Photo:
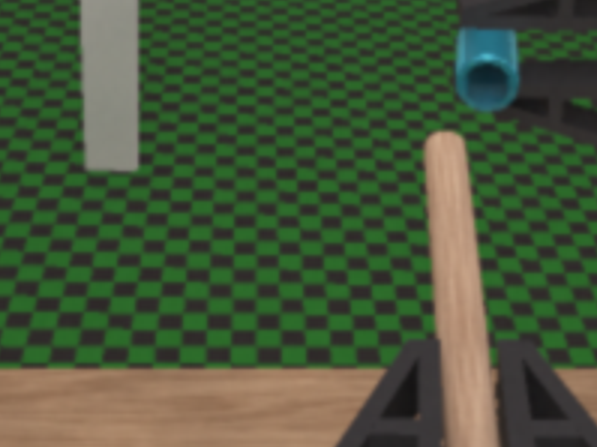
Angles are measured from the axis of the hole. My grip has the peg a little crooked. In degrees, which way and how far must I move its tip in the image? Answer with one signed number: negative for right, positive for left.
-4.7°
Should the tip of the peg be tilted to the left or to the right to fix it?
The tip should be tilted to the right.
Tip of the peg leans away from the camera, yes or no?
No
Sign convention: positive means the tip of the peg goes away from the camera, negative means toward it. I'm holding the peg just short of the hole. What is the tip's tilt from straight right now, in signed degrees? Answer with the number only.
-5.7
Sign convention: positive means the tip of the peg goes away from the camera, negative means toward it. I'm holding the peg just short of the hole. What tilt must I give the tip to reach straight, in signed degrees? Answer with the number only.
5.7
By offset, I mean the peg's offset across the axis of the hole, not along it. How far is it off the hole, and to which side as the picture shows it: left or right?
7 mm to the left
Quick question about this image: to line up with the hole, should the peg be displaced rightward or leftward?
It should be displaced rightward.
